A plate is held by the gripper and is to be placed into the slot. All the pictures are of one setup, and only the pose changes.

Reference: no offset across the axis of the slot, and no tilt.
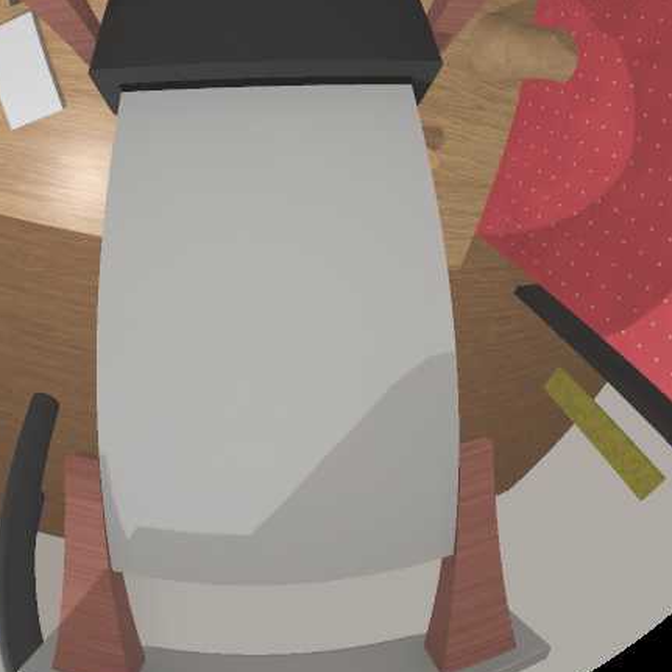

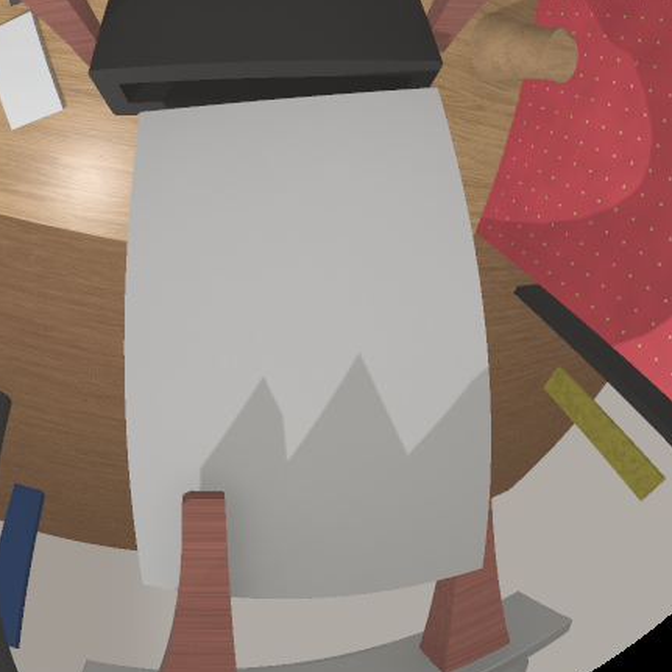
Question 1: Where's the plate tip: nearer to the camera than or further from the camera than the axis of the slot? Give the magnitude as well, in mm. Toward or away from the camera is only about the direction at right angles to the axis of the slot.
Nearer, 0.8 mm

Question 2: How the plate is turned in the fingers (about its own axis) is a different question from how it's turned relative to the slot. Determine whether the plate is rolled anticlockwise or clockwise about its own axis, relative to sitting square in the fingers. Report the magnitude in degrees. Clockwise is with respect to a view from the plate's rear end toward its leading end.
Anticlockwise, 14°

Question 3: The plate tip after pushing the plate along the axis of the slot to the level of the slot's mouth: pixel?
[287, 85]

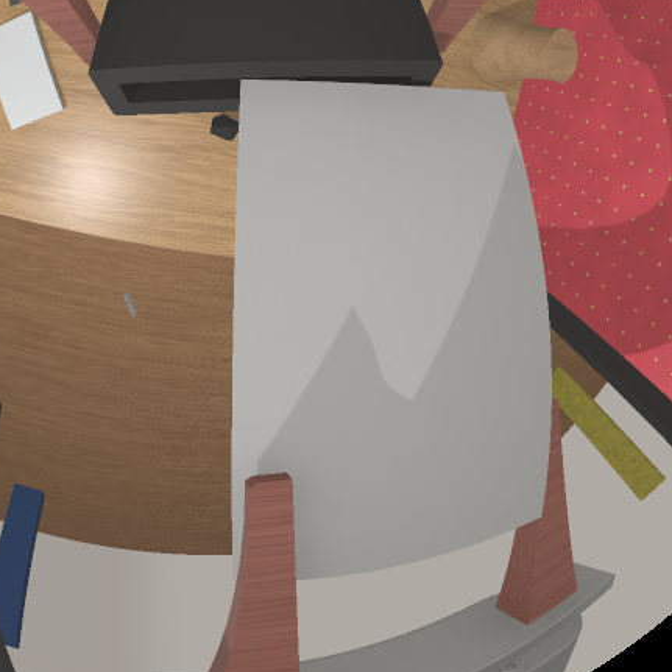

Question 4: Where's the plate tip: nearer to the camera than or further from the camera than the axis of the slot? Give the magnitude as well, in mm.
Further, 5.5 mm

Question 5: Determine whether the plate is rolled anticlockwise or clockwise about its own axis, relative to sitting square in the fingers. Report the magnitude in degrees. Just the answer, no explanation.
Anticlockwise, 9°

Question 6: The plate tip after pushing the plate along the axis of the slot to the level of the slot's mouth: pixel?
[381, 87]

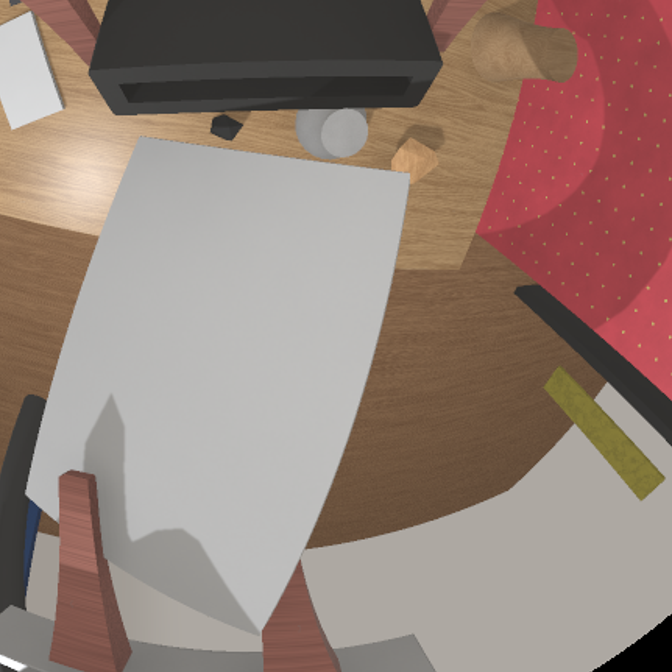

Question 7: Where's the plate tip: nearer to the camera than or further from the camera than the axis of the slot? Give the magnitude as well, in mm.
Further, 5.6 mm

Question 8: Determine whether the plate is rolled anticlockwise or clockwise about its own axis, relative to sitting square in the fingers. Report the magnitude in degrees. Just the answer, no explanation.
Anticlockwise, 19°

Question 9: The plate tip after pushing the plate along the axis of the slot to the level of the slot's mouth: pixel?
[258, 102]
